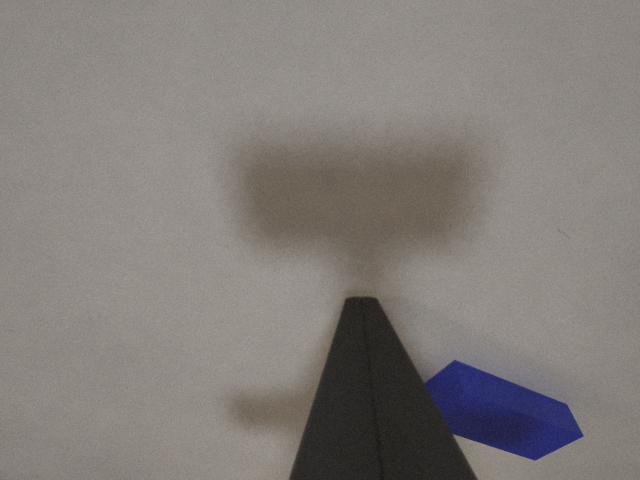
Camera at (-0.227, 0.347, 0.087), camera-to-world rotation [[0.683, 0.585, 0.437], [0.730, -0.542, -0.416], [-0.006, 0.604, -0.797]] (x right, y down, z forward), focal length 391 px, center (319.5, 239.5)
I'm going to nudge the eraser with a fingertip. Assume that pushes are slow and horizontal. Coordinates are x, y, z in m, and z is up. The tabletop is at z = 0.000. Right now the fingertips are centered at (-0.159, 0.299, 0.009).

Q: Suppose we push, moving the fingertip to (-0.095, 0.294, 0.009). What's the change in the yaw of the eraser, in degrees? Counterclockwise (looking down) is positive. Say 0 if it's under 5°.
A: 0
